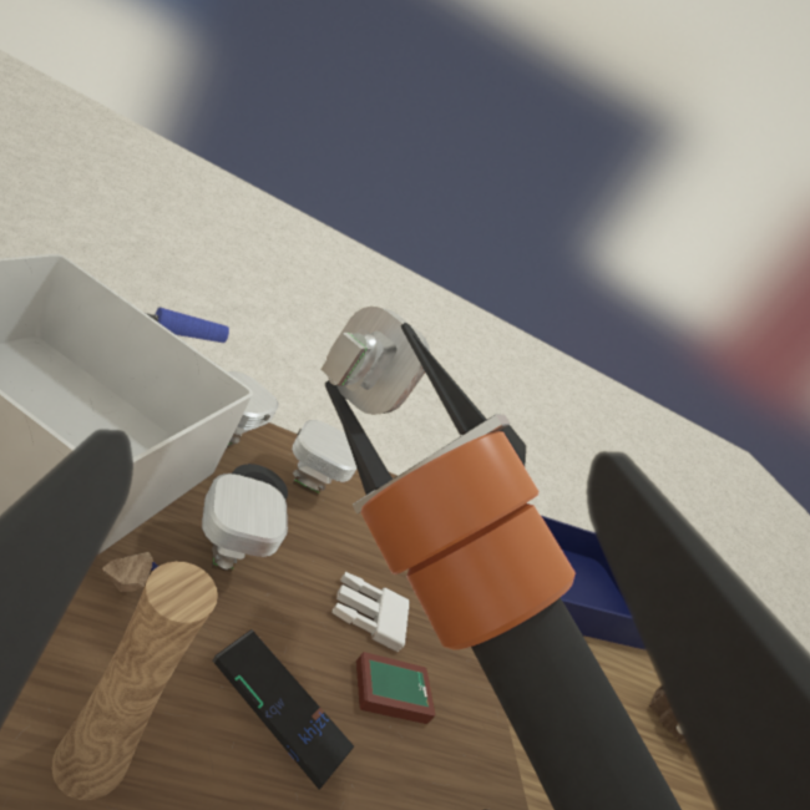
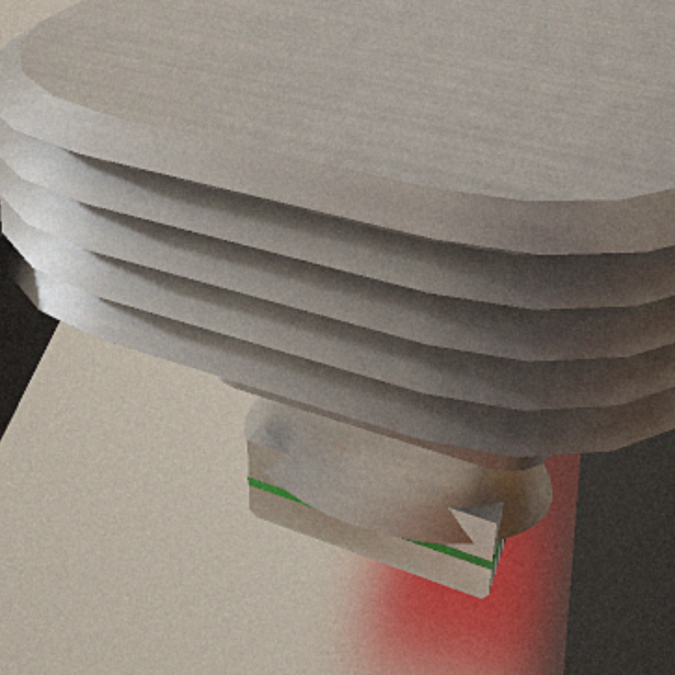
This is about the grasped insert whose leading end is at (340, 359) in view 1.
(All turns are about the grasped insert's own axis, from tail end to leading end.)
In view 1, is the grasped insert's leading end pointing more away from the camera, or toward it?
Toward
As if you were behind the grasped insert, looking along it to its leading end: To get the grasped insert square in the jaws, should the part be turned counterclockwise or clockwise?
Counterclockwise
